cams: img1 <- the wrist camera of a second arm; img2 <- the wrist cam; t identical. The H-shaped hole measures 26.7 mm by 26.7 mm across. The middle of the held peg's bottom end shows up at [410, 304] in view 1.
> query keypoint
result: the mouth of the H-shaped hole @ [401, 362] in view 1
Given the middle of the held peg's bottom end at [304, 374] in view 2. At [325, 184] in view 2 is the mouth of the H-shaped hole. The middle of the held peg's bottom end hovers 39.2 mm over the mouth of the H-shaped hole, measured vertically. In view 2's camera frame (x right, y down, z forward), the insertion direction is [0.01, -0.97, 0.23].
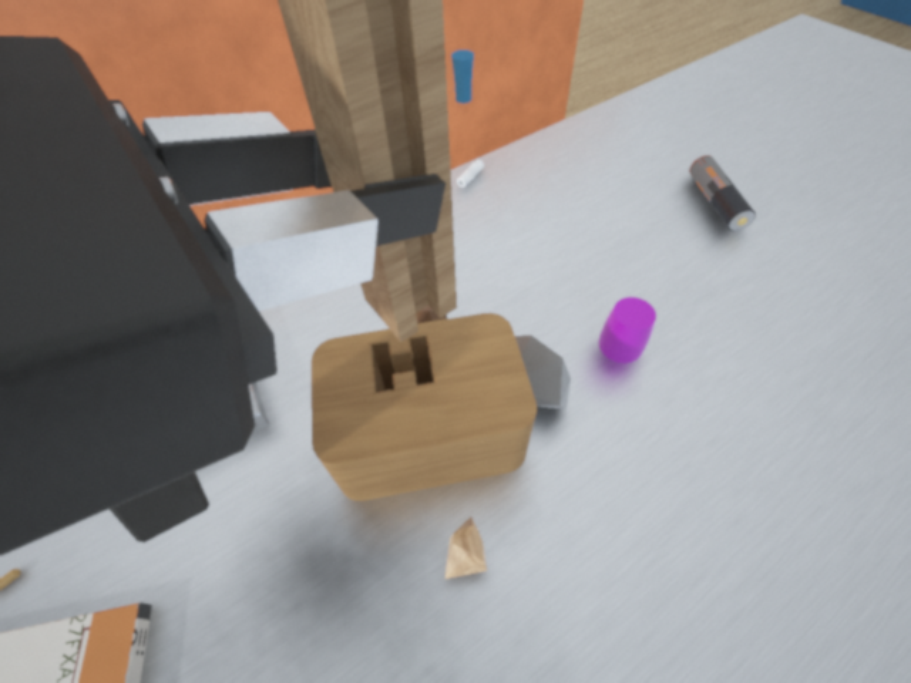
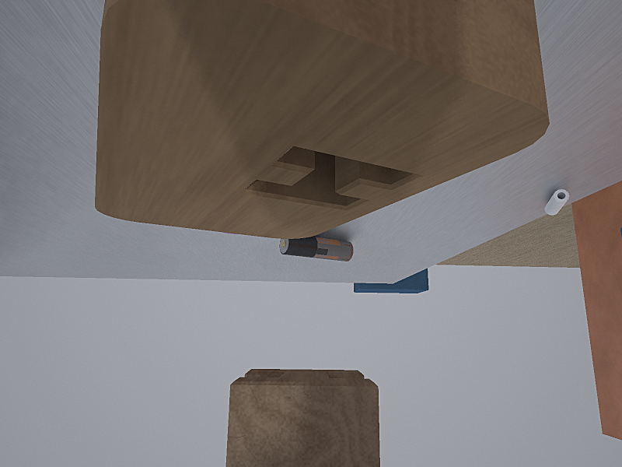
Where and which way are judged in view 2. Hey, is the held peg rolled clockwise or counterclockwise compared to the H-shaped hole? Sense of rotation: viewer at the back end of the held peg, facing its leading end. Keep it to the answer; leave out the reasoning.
Counterclockwise
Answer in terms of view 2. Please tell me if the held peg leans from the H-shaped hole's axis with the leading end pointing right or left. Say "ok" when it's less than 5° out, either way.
ok
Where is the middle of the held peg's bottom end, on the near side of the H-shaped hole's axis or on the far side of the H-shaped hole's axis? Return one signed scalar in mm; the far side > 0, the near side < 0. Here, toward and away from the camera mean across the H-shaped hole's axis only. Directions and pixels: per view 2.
+7.5
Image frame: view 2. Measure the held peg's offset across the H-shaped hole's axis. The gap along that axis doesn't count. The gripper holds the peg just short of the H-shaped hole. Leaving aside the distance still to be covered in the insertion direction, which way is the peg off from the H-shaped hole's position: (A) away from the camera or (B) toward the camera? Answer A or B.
A
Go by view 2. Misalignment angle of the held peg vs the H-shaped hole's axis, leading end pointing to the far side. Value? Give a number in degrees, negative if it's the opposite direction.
0
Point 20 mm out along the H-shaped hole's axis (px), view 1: [395, 336]
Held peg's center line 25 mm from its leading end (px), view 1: [402, 259]
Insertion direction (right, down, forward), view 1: [0.03, 0.58, 0.82]
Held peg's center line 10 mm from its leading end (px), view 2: [303, 426]
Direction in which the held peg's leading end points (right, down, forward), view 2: [0.01, -0.97, 0.23]
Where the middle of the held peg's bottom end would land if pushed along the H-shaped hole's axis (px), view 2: [307, 195]
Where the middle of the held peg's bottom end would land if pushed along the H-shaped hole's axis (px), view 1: [420, 359]
